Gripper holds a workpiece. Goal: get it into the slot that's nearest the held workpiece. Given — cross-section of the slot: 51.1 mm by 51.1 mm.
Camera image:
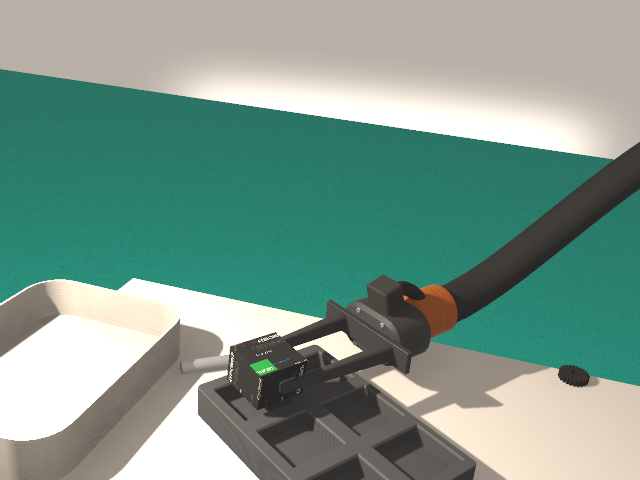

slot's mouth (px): [254, 394]
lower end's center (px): [264, 385]
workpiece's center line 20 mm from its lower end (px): [266, 367]
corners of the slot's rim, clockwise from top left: [214, 389], [261, 371], [294, 399], [245, 419]
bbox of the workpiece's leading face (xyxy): [226, 363, 302, 410]
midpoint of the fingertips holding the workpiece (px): [262, 372]
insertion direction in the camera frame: [-0.08, 0.92, 0.39]
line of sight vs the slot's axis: 54.2°
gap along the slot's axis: 8.3 mm
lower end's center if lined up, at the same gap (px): [254, 386]
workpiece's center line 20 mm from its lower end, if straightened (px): [265, 366]
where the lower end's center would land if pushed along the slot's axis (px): [264, 393]
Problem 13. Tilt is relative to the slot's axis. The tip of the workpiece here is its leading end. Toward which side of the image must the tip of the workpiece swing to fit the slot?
Right
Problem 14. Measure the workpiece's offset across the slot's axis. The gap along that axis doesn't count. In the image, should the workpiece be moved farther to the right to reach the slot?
No
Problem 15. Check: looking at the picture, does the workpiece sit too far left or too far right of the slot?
Too far right
